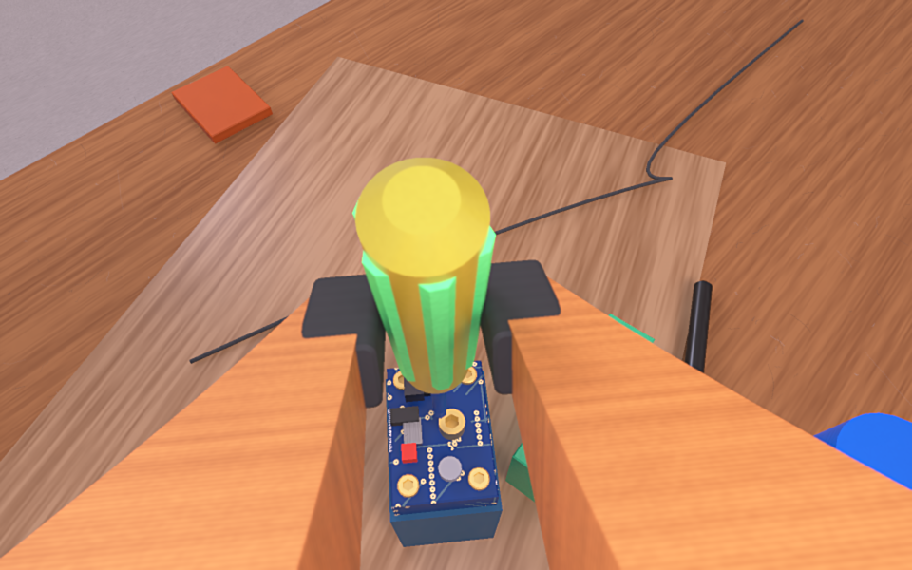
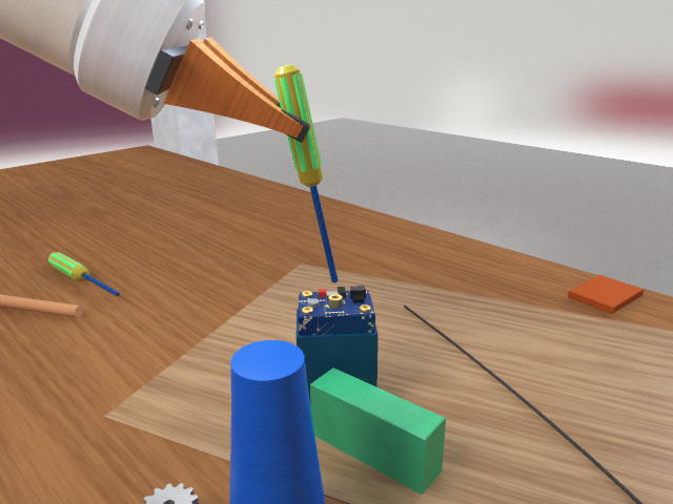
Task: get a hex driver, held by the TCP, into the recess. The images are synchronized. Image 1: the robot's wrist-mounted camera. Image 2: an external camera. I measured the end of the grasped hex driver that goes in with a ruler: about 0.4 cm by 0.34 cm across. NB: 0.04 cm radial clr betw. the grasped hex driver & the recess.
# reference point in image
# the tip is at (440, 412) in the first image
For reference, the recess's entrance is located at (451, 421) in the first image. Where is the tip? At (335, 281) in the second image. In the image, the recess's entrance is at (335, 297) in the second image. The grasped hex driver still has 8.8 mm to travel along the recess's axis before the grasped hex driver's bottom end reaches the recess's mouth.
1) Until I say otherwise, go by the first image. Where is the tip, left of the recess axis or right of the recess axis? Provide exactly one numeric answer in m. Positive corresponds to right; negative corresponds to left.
-0.0034
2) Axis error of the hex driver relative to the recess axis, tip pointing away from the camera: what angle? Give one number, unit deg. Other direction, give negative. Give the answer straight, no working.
11
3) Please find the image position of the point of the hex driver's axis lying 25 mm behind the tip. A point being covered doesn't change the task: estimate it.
(439, 396)
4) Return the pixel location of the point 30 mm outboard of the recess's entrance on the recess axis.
(451, 384)
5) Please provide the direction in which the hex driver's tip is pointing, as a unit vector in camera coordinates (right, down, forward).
[-0.01, 0.37, 0.93]
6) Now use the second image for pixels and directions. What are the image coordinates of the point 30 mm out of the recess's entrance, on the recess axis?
(334, 251)
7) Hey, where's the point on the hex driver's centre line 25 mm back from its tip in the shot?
(326, 244)
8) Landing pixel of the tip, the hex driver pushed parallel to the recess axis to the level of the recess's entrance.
(335, 294)
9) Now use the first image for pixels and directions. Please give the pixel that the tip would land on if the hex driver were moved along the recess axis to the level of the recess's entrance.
(441, 422)
